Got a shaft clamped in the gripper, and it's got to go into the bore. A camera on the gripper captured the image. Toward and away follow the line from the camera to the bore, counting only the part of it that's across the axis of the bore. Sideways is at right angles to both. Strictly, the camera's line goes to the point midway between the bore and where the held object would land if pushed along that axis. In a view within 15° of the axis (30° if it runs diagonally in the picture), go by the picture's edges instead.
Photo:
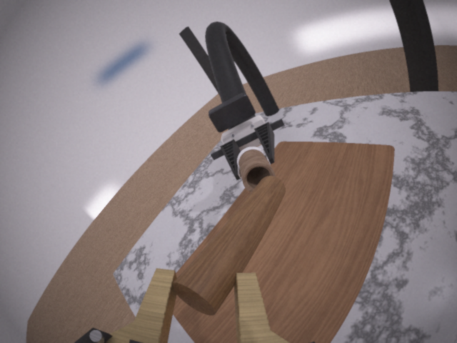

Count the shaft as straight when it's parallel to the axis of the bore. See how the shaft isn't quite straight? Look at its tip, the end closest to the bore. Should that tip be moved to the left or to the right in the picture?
Left
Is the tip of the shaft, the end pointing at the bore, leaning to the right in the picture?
Yes
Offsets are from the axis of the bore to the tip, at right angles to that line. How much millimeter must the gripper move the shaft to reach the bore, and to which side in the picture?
6.6 mm to the left
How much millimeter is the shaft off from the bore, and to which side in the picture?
6.6 mm to the right
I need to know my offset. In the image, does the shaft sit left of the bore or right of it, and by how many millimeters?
Right of it, 6.6 mm
